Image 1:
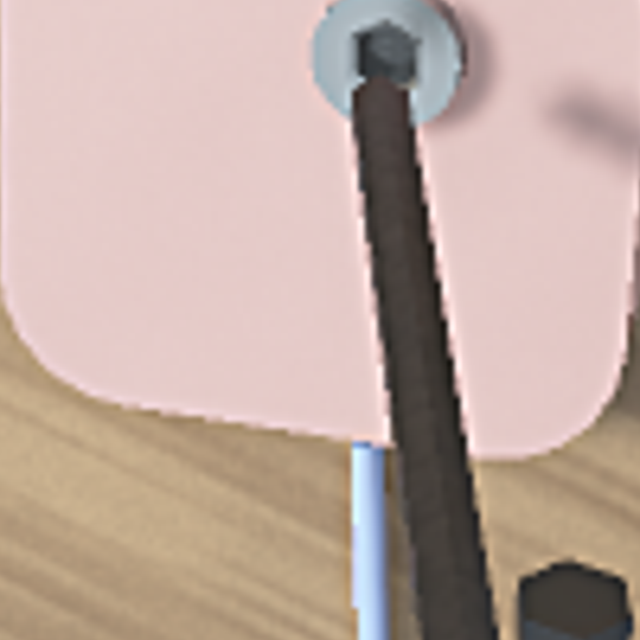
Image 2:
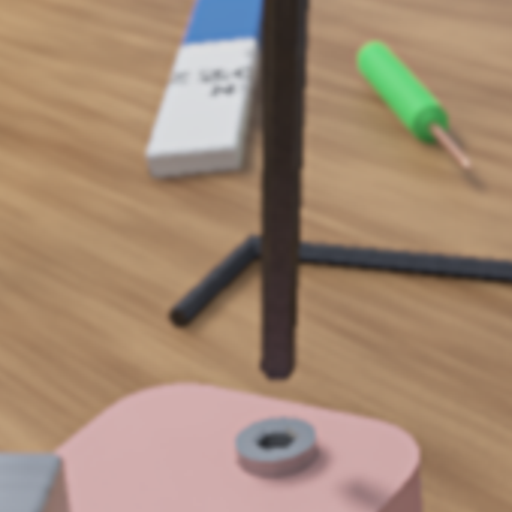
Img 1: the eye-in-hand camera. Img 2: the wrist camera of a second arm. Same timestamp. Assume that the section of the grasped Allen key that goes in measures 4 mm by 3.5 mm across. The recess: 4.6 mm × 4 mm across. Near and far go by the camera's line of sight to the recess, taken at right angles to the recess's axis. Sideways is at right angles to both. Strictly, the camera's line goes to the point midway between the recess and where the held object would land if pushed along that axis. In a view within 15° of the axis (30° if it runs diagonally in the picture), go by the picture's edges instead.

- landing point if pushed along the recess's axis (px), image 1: (405, 54)
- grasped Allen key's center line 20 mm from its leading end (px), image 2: (281, 227)
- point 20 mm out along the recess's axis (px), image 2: (250, 277)
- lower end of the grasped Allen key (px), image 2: (277, 371)
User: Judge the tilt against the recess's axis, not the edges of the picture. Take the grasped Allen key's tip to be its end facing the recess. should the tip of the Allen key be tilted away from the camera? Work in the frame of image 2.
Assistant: no
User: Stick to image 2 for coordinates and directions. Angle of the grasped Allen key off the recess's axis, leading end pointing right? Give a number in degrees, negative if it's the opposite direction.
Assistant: -7
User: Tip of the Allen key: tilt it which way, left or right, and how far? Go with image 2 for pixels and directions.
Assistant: 7° to the right
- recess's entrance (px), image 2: (275, 437)
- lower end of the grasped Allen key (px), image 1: (378, 101)
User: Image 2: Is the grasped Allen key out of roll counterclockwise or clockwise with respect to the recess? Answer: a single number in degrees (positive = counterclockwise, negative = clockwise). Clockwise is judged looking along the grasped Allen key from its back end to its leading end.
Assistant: +1
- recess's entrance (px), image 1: (384, 60)
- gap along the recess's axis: 8.6 mm
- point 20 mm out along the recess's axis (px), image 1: (316, 174)
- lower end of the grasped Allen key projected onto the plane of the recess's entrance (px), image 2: (287, 437)
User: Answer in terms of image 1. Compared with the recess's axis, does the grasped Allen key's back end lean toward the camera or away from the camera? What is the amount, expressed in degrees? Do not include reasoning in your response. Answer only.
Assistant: 2° away
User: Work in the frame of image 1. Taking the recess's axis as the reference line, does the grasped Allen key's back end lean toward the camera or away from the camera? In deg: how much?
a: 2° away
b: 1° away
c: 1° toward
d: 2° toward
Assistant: a
